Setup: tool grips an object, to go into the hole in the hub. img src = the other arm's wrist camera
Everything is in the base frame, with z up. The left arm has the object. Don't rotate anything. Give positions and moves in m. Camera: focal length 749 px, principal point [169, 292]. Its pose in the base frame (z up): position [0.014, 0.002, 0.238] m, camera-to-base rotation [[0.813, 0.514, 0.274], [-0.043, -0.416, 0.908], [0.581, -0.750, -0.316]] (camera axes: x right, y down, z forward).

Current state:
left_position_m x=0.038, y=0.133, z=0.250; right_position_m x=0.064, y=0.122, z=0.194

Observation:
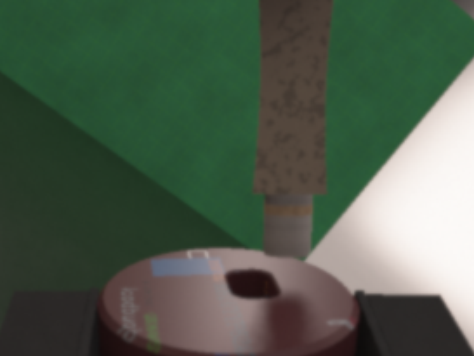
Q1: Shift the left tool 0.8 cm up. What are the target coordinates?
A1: x=0.038, y=0.133, z=0.258
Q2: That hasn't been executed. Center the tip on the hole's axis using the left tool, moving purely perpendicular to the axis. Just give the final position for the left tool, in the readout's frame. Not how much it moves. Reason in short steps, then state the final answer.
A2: Now at x=0.038, y=0.133, z=0.250
Move by x=-0.005, y=-0.001, z=-0.003
x: 0.038 - 0.005 = 0.033
y: 0.133 - 0.001 = 0.132
z: 0.250 - 0.003 = 0.247
=> x=0.033, y=0.132, z=0.247
